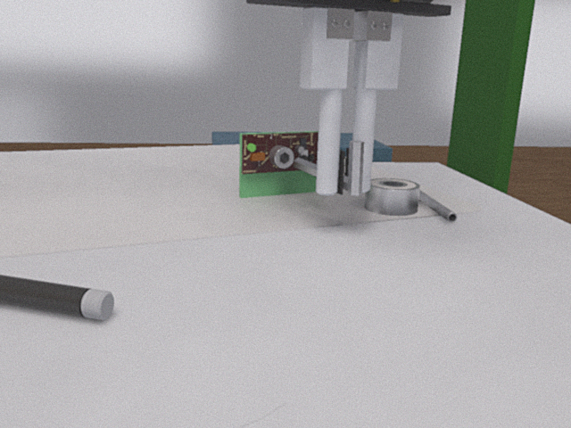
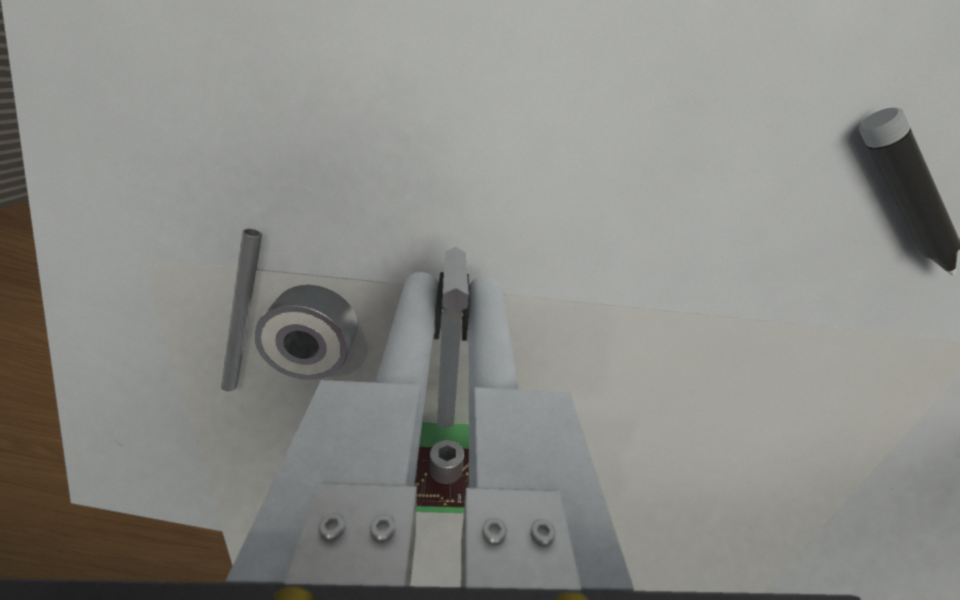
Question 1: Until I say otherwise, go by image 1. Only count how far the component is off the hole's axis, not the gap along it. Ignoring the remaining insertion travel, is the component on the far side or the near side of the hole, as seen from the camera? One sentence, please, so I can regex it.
It is on the far side.

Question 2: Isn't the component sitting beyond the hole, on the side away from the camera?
Yes

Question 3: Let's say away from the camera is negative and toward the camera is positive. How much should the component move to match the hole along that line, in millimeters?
+1.7 mm
